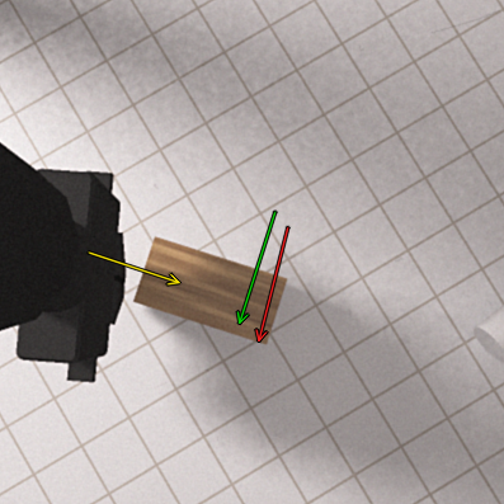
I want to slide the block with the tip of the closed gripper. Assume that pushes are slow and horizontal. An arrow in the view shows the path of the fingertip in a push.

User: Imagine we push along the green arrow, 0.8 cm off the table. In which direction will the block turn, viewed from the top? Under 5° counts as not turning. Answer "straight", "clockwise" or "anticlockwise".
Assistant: clockwise
